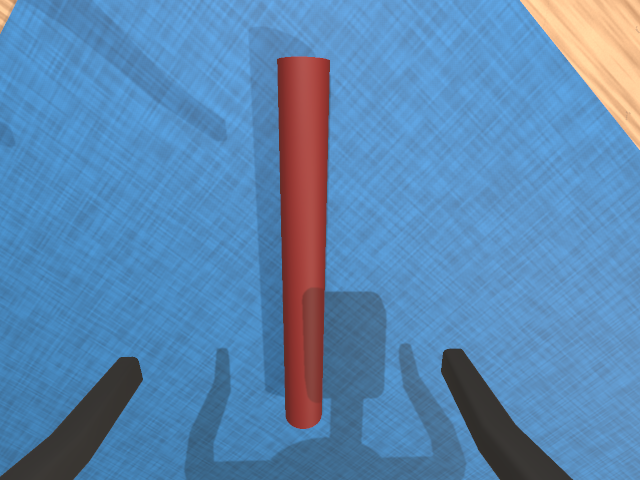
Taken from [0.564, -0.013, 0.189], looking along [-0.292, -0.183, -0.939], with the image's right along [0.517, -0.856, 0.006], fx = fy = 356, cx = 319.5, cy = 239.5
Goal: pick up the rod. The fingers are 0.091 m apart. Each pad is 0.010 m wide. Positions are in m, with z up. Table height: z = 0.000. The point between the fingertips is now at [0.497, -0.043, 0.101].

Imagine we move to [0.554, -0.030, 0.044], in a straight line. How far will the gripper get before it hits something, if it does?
All the way

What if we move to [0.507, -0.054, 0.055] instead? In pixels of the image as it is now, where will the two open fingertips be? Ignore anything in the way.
[224, 289] and [440, 283]

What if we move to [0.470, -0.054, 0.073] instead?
[173, 378] and [398, 373]
